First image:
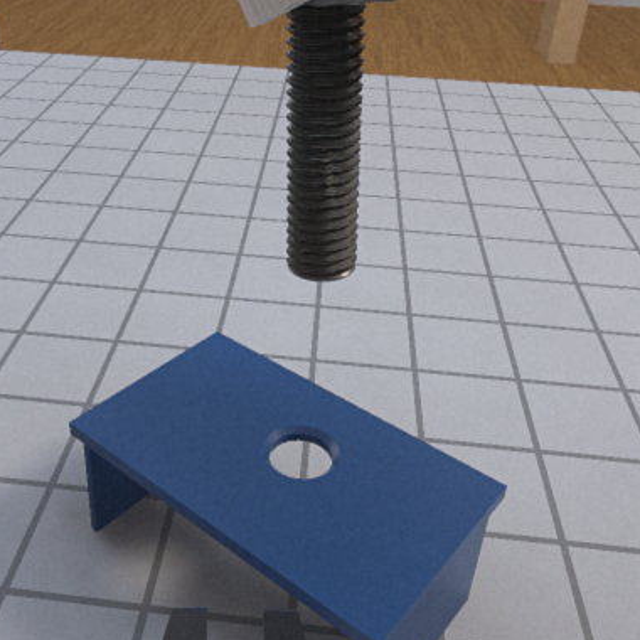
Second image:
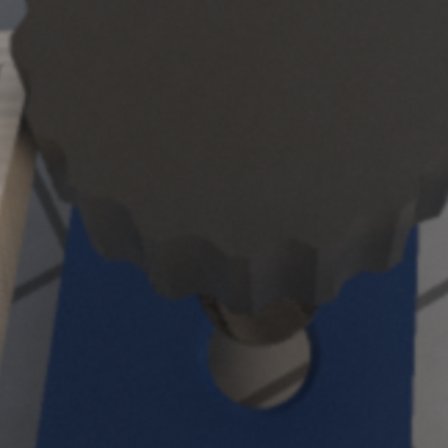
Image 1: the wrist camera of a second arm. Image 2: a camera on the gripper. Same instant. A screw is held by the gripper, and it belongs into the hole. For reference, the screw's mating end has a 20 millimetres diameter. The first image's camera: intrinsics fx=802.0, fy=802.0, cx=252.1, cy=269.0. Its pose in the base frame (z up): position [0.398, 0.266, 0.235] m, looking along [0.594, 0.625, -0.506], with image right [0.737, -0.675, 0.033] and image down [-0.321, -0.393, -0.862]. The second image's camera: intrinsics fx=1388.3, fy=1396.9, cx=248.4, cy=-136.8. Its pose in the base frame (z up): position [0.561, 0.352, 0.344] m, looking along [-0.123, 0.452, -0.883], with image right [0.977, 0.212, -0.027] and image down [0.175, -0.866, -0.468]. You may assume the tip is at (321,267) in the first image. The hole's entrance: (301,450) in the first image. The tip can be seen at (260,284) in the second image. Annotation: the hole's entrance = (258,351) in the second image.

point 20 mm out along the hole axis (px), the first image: (305,402)
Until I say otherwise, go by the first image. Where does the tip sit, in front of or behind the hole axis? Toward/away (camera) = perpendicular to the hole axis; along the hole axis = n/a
behind
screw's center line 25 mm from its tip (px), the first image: (322,184)
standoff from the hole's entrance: 68.5 mm
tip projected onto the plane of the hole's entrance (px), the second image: (267,353)
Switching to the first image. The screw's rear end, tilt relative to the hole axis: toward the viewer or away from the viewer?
away
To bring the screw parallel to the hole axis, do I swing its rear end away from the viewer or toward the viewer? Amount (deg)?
3° toward
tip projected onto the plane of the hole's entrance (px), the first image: (305,448)
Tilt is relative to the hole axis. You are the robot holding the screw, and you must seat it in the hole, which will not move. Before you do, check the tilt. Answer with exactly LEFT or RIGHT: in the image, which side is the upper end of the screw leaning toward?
LEFT
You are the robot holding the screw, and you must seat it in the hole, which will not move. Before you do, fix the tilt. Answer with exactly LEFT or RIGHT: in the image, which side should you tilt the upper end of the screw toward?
RIGHT
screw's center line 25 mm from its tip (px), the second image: (258,234)
